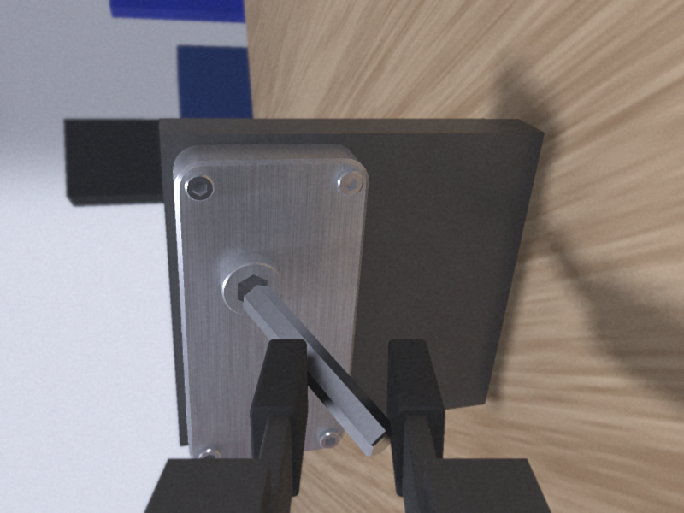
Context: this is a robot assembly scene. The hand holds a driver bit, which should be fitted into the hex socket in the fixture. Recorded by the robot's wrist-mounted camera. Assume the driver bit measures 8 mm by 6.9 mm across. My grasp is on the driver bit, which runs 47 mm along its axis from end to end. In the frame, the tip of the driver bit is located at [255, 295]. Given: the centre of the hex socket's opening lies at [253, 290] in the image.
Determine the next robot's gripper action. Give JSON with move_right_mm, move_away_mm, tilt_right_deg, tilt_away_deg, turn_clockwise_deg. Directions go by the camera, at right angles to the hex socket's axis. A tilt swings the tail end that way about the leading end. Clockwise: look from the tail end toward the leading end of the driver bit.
{"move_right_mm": 0.0, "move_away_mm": 0.0, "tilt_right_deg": -20, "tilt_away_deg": -20, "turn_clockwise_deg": 3}
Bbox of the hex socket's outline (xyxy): [237, 275, 269, 305]
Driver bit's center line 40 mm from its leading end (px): [359, 416]
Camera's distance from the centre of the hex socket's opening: 15.1 cm
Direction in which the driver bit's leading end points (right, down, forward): [-0.61, -0.58, 0.54]
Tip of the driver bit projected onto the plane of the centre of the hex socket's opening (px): [253, 290]
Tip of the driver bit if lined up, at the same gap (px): [255, 296]
